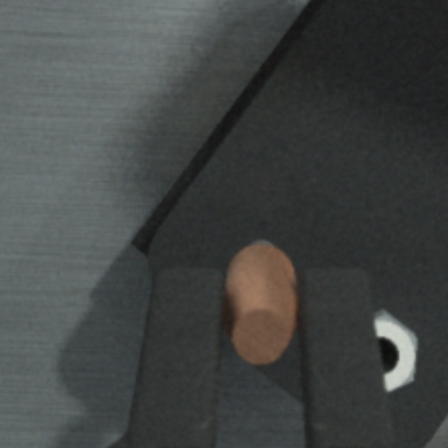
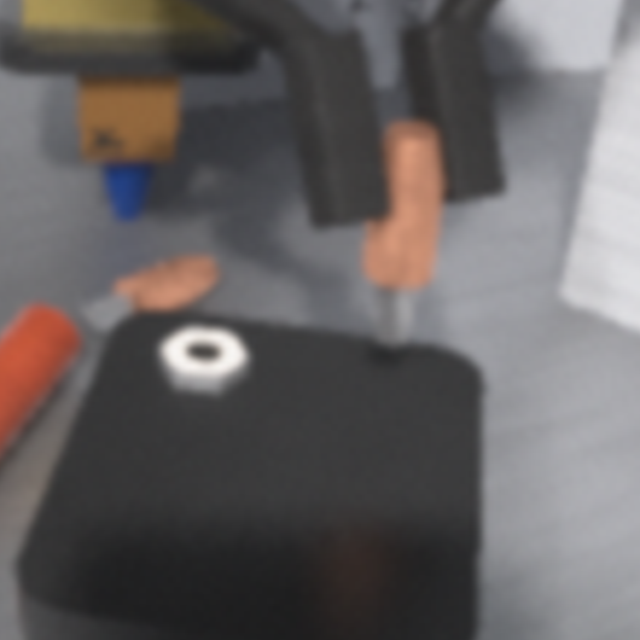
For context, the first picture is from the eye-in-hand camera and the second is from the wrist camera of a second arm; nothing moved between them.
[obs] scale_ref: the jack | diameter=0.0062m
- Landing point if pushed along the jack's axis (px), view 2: [383, 386]
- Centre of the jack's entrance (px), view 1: [380, 355]
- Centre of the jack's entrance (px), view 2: [204, 351]
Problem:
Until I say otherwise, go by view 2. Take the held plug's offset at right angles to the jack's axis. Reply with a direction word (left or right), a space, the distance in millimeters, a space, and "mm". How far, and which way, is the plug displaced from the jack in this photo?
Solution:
right 27 mm
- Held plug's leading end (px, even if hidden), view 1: [260, 256]
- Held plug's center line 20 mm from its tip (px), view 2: [404, 212]
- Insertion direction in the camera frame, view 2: [-0.04, 0.81, 0.59]
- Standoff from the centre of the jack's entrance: 8 mm
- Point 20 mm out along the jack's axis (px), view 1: [403, 408]
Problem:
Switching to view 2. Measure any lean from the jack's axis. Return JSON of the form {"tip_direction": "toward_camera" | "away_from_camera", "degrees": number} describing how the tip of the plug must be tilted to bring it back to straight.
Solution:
{"tip_direction": "away_from_camera", "degrees": 2}
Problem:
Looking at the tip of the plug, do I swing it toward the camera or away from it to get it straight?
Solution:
Away
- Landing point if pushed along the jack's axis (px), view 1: [260, 244]
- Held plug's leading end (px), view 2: [390, 339]
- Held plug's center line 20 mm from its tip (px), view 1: [260, 300]
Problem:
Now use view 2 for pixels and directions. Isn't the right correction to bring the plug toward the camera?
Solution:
No
